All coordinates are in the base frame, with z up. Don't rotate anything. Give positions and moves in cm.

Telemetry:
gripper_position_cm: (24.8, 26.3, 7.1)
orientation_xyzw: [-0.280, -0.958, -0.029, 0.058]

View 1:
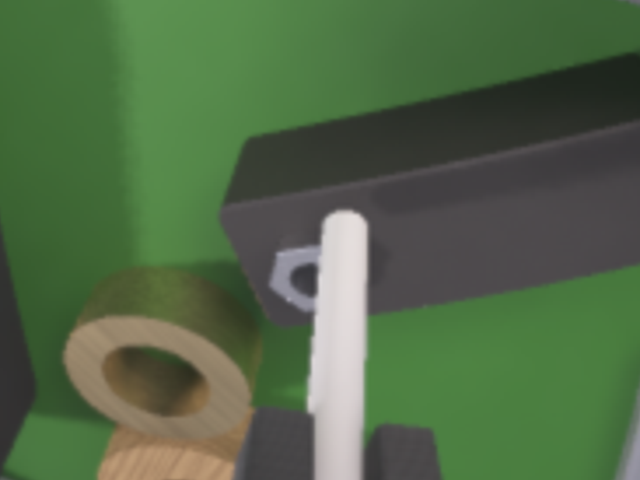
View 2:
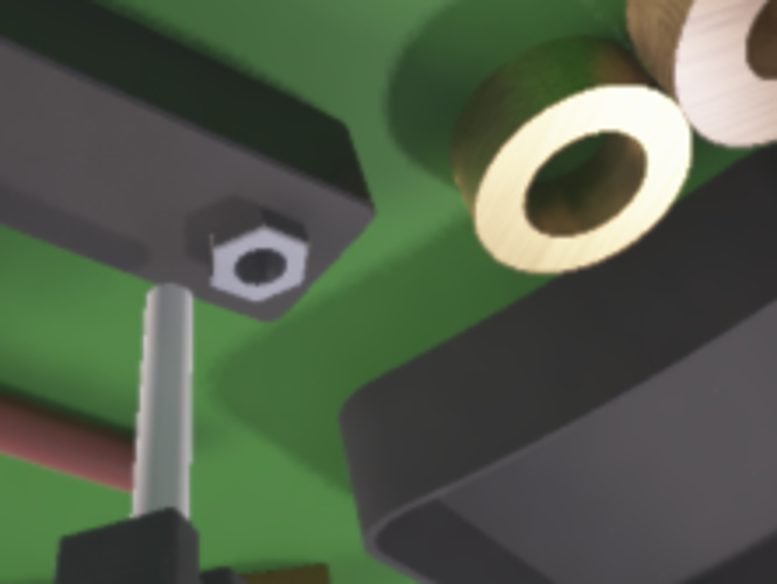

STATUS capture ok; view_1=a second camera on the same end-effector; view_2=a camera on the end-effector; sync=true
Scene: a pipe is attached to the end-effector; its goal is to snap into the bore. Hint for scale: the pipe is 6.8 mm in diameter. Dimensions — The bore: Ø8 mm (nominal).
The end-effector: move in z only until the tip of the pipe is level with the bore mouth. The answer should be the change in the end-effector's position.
(0.0, 0.0, -0.1)
